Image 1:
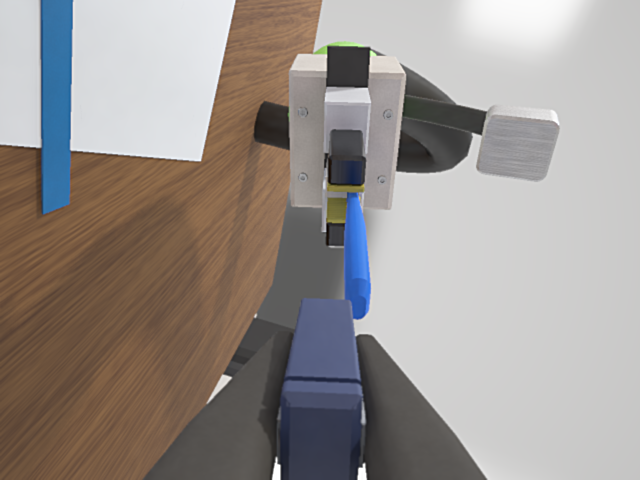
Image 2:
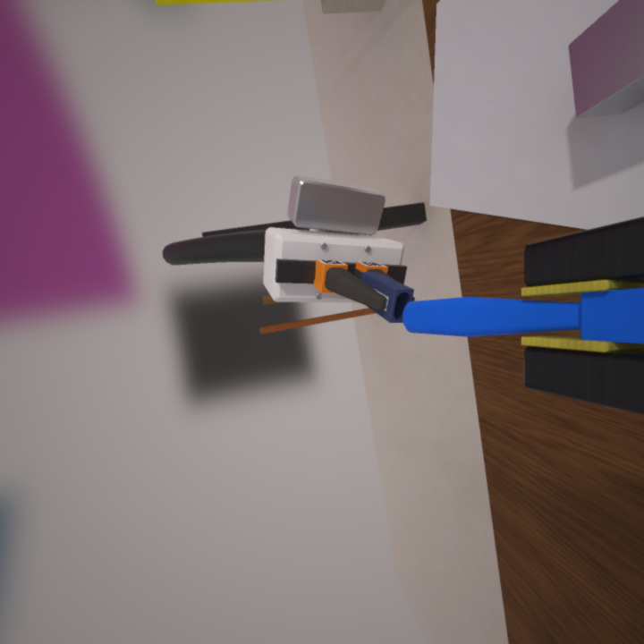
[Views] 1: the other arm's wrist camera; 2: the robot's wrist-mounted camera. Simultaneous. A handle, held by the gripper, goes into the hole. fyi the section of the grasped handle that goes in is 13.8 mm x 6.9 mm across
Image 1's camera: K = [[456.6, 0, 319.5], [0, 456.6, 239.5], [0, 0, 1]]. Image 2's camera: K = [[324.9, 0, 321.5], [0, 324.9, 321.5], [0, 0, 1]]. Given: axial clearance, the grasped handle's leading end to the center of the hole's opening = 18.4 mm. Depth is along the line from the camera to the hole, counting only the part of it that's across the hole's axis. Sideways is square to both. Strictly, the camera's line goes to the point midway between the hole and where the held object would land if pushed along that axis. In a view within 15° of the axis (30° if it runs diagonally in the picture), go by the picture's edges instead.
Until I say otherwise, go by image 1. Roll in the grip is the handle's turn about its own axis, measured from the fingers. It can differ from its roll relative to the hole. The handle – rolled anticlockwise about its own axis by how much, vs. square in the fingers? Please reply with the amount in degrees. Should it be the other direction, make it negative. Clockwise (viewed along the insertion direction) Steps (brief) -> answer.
Across its leading end, its midline runs from (350, 307) to (365, 308)
Square in the fingers, that would run from (350, 307) to (365, 308)
So it's rolled about 0°
=> 0

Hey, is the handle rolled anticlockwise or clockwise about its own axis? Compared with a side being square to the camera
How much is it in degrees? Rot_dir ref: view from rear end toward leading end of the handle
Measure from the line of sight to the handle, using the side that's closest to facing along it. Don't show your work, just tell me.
Anticlockwise, 6°

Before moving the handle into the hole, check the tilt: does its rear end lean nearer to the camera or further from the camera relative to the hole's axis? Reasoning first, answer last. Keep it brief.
Leading end at (358, 307)
50 mm back along its center line: (353, 218)
If it were straight, that would be at (351, 262)
The difference has a component of 44.8 px nearer to the camera
At about 2.67 px/mm, that's 44.8 / 2.67 = 16.8 mm
Its rear end leans asin(16.8 / 50) = 20° that way, so its leading end points further from the camera
=> Nearer

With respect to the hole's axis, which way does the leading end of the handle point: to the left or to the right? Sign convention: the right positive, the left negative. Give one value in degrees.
-2

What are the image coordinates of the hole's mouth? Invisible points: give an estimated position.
(324, 336)

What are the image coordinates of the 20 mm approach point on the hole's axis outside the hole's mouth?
(326, 306)

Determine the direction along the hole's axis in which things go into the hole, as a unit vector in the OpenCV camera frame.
[-0.03, 0.19, -0.98]

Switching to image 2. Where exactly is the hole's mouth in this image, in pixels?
(401, 306)

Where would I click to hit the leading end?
(407, 317)

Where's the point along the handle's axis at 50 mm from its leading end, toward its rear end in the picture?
(499, 316)

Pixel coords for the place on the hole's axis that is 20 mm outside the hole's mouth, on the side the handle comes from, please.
(424, 319)

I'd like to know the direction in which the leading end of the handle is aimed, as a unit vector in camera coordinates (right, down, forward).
[-0.32, -0.01, 0.95]

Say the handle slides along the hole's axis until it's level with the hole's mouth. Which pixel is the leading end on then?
(387, 304)

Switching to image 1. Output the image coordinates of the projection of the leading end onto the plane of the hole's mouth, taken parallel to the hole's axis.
(362, 335)

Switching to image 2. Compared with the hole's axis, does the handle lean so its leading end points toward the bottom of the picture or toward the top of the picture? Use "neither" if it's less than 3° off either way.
Down
